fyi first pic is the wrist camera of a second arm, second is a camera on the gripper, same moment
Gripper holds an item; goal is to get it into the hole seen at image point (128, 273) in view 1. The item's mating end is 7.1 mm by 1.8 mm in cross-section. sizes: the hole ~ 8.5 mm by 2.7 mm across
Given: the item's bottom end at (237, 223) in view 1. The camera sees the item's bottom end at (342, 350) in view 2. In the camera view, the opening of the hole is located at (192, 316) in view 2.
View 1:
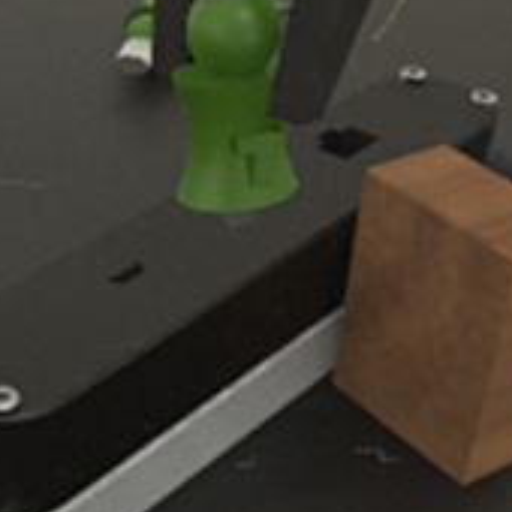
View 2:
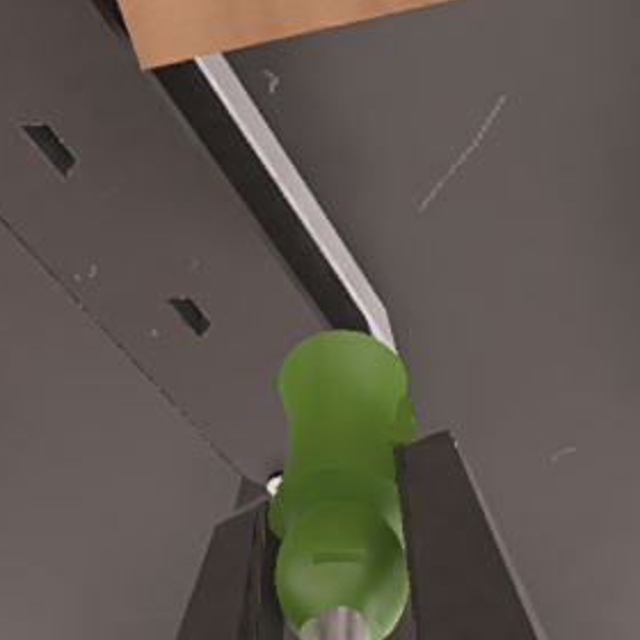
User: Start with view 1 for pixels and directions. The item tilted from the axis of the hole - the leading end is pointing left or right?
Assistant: Right

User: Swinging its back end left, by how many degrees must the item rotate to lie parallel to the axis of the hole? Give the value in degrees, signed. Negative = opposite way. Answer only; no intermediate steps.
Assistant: -6

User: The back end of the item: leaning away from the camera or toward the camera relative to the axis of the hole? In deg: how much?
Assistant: Away, 6°

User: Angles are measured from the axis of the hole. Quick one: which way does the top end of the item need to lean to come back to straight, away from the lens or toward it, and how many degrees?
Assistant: Toward the lens, 6°

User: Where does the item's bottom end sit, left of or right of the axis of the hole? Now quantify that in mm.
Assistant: Right, 15.8 mm

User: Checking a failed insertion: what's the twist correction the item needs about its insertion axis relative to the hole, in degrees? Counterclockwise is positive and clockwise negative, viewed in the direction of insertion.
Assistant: 24°

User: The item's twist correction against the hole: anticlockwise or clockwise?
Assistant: The twist correction is anticlockwise.

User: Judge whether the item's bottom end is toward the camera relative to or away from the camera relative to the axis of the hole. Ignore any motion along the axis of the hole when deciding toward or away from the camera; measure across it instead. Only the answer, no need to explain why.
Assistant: Toward

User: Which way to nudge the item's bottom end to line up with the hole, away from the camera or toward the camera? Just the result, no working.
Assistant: Away
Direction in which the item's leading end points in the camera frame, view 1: [0.07, 0.82, 0.57]
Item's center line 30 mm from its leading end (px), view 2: (341, 604)
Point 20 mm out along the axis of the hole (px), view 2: (189, 432)
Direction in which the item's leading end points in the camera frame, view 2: [0.02, -0.60, 0.80]
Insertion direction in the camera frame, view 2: [-0.11, -0.56, 0.82]
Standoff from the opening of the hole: 17.2 mm
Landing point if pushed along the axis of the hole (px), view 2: (326, 257)
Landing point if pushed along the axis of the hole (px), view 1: (228, 323)

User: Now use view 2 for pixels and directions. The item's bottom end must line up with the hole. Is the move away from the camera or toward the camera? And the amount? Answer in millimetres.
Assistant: Away, 8.4 mm

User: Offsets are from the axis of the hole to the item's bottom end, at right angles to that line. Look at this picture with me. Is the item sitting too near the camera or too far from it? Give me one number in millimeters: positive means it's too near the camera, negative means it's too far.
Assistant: +8.4 mm

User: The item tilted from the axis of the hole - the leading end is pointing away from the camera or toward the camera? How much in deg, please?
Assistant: Toward, 2°
